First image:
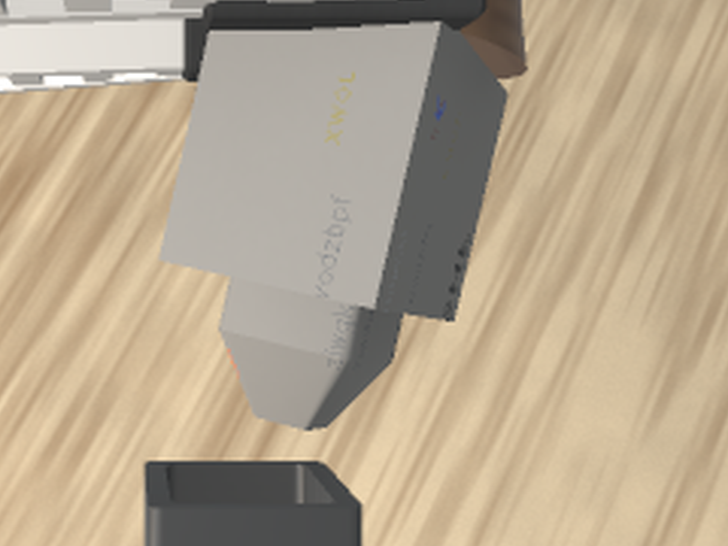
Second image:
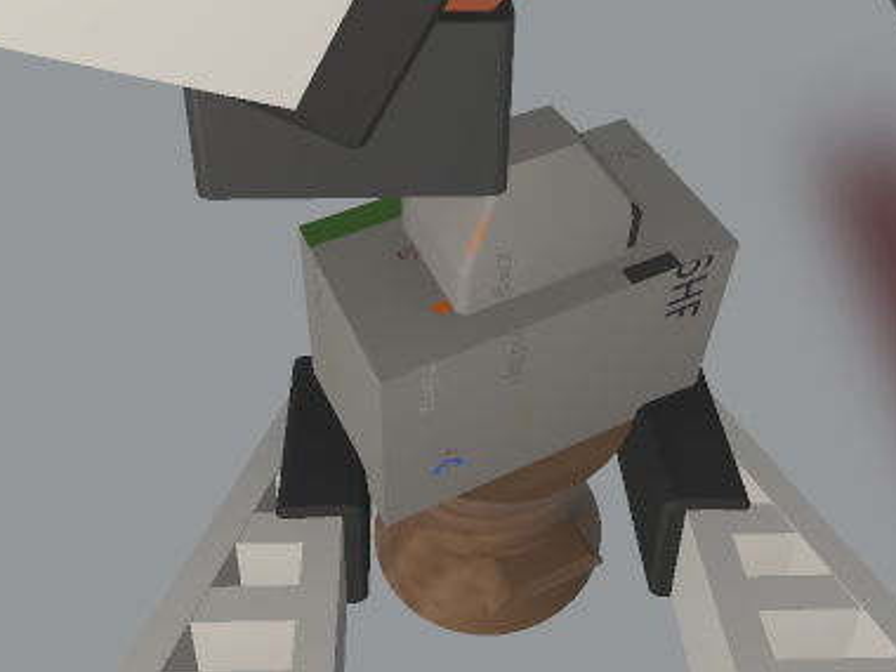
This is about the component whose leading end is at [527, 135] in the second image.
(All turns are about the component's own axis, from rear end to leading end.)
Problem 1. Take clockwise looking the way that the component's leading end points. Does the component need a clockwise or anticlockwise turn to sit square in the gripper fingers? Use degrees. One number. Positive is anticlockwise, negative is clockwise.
+24
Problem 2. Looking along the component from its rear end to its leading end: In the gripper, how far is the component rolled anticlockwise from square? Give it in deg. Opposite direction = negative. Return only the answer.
-24
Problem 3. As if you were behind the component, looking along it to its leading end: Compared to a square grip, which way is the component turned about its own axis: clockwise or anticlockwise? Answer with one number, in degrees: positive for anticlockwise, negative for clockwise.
-24
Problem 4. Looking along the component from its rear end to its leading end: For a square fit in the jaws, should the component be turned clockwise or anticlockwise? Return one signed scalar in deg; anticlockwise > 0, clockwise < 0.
+24
